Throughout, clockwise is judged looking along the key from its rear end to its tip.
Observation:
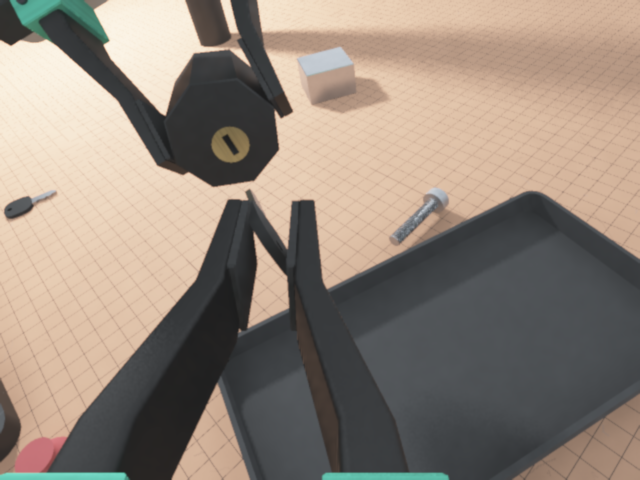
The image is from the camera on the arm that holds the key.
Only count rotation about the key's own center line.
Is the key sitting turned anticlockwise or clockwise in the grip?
Anticlockwise
